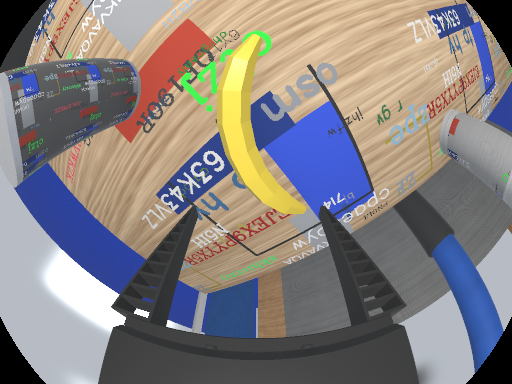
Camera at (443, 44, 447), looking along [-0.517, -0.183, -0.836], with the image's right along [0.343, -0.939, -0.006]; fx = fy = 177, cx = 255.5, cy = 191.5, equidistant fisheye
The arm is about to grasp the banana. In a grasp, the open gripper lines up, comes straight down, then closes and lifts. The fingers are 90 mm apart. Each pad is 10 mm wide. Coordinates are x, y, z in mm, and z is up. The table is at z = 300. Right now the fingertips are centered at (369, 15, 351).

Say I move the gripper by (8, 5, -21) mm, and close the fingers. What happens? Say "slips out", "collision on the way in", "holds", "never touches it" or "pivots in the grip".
never touches it

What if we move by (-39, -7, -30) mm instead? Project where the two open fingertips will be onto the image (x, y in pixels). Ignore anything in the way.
(205, 222) and (296, 222)

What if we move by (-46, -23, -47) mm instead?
(222, 220) and (303, 219)

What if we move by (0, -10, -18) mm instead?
(214, 200) and (323, 199)

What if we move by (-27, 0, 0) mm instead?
(193, 234) and (302, 234)

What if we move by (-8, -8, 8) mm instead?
(203, 228) and (325, 227)

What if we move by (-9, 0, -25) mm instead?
(203, 200) and (306, 199)

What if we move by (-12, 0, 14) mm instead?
(190, 235) and (315, 235)

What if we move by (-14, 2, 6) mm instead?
(190, 228) and (310, 228)
